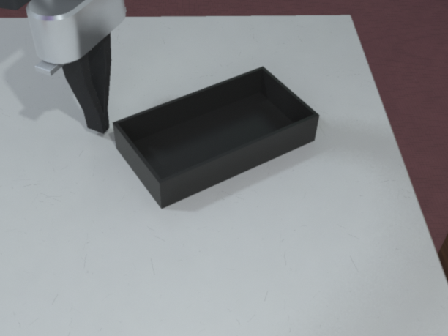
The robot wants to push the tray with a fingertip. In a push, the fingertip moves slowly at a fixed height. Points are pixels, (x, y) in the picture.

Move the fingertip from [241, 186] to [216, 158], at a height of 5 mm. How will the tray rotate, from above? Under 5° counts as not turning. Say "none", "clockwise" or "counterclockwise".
clockwise
